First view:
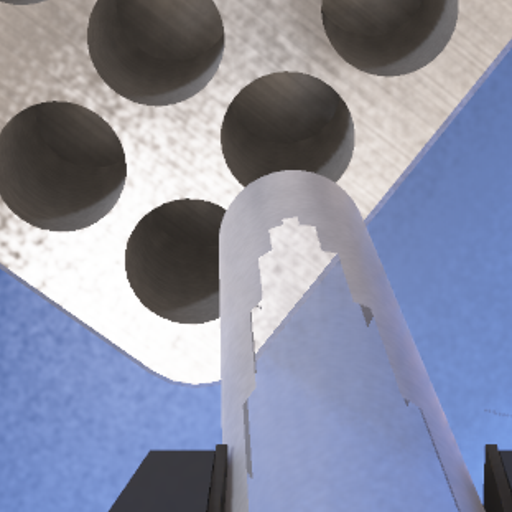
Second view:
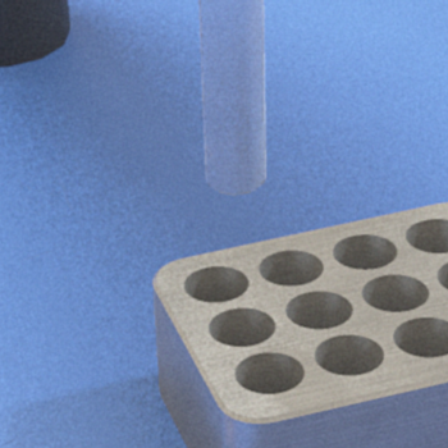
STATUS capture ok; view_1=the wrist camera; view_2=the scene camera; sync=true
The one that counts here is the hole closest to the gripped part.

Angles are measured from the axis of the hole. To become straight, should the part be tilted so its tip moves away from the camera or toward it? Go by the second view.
It should be tilted so its tip moves toward the camera.
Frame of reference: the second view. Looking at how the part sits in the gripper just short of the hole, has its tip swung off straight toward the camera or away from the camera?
Its tip has swung 3° away from the camera.
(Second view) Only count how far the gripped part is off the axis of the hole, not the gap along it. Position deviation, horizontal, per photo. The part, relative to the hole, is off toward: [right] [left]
Left
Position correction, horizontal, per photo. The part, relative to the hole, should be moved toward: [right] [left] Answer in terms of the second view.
Right
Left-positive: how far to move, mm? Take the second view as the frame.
-1 mm
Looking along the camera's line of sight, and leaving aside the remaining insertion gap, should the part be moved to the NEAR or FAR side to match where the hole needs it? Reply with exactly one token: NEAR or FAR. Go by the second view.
NEAR
